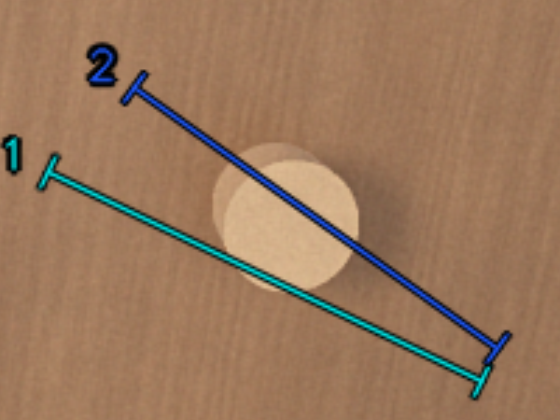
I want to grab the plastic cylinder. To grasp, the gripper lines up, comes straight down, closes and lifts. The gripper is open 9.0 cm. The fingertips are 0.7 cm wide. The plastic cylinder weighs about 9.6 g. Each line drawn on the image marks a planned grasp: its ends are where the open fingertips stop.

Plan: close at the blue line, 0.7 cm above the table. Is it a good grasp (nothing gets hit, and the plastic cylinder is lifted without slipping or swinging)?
Yes
